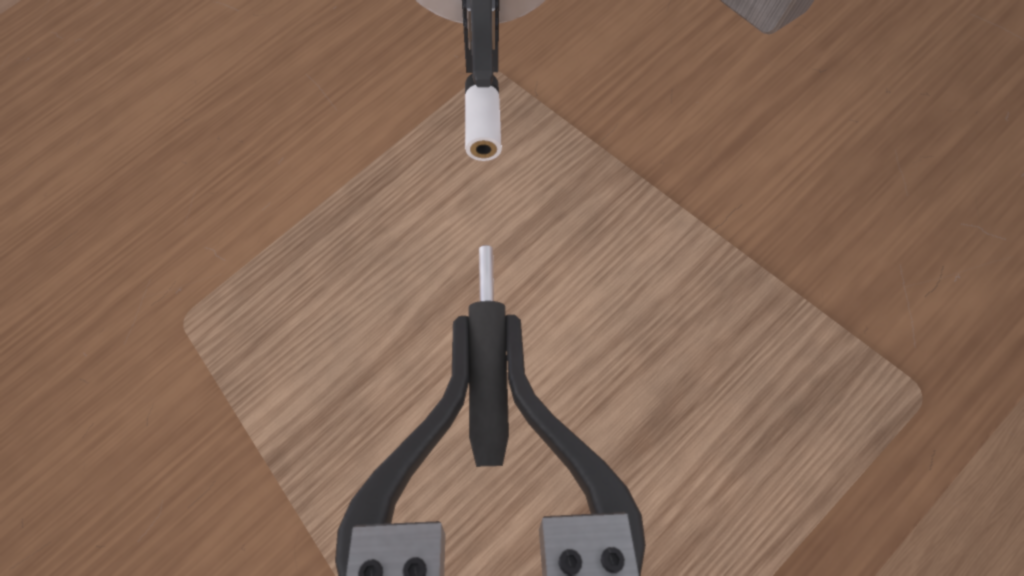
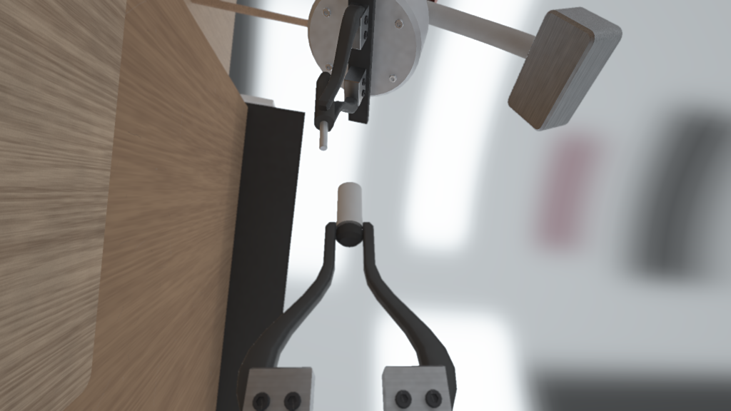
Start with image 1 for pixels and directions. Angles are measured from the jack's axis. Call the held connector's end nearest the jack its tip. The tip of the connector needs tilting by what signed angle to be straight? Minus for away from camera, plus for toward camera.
-2°
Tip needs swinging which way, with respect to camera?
Away from the camera.
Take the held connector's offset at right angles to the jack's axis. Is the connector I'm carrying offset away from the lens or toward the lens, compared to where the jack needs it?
It's offset away from the lens.
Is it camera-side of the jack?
No.
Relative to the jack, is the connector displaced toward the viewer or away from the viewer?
Away from the viewer
